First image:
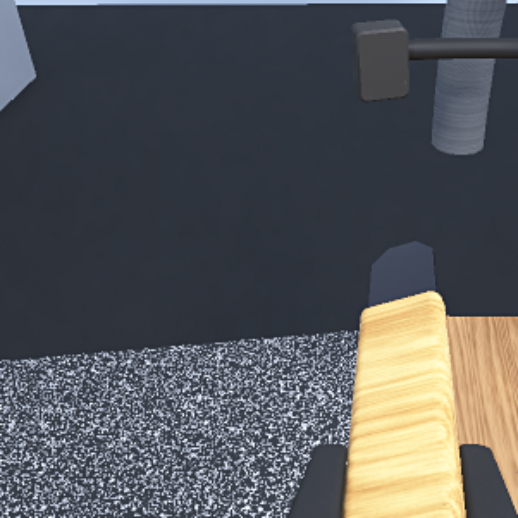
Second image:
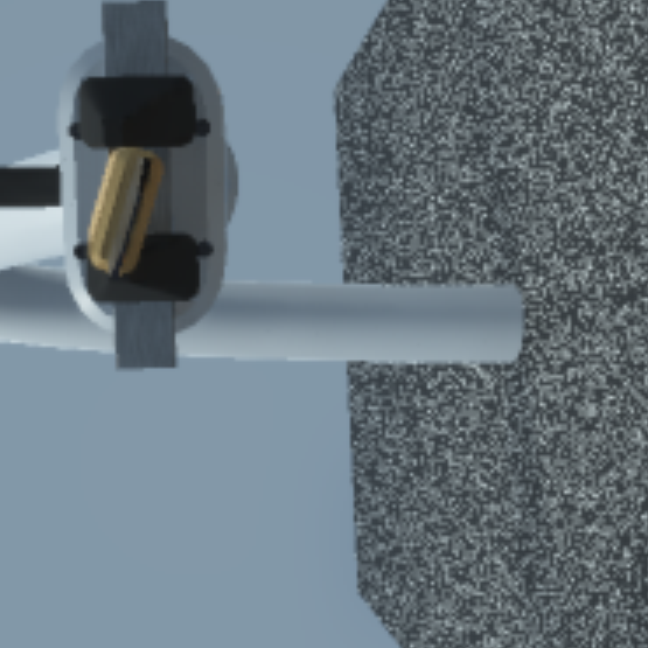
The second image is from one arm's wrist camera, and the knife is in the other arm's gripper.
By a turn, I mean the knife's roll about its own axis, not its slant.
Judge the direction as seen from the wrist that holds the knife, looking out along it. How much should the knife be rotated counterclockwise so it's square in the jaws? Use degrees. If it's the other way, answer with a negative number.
-18
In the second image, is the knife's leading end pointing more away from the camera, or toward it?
Toward
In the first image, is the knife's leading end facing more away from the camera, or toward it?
Away
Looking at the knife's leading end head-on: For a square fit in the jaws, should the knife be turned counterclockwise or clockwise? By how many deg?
18° counterclockwise
